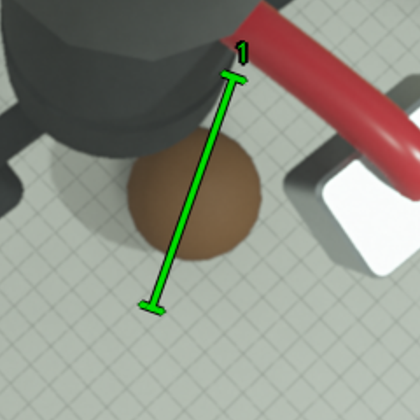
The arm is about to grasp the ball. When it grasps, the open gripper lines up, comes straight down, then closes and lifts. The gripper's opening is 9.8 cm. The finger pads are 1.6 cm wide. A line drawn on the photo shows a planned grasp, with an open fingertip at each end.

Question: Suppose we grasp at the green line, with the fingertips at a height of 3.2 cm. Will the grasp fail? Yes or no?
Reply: No
